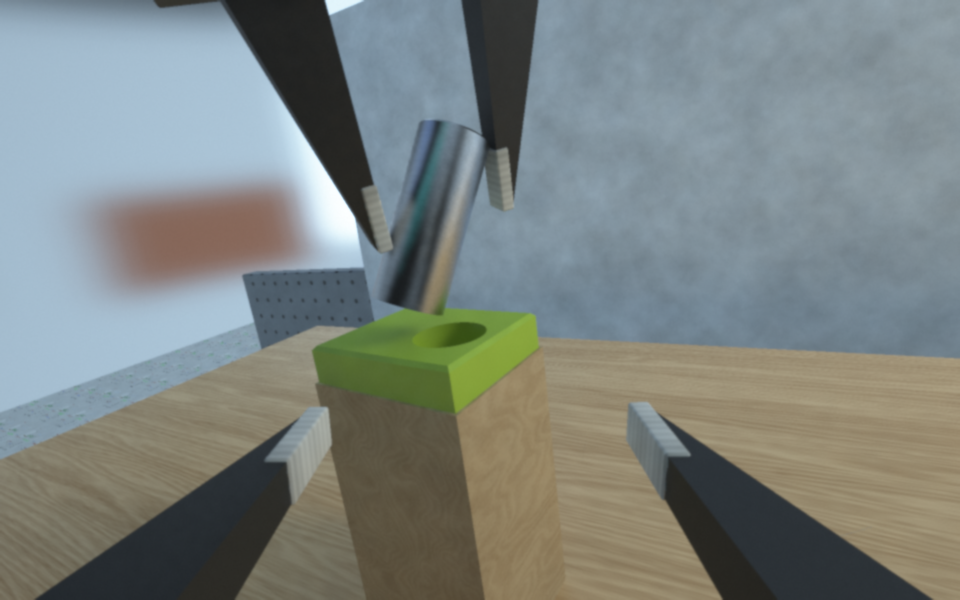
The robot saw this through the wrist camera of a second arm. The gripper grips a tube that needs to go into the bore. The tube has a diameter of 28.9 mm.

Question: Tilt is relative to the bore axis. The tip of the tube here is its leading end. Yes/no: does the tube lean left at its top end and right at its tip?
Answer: no
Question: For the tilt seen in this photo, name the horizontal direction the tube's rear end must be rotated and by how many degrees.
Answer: Left, 24°
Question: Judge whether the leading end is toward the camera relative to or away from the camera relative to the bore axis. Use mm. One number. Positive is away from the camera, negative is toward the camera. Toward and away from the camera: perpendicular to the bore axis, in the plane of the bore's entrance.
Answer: +5.5
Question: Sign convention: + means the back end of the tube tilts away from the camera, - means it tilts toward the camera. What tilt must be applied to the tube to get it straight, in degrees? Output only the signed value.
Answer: -9
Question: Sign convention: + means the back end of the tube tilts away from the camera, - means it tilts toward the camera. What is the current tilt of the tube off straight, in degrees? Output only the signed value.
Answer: +9
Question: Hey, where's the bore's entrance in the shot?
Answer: [449, 334]
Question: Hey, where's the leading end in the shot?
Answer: [407, 305]
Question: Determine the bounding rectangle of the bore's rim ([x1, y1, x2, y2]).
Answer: [412, 322, 486, 347]
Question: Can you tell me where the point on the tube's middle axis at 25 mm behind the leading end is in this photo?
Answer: [424, 244]
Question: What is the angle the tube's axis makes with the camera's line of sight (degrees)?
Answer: 85 deg
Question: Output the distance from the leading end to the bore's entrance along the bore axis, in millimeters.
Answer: 12.8 mm
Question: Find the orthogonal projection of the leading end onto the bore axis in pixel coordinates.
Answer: [444, 302]
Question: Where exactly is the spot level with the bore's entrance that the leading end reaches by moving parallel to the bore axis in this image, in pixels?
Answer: [413, 336]
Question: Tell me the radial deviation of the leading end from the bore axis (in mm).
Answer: 15.3 mm
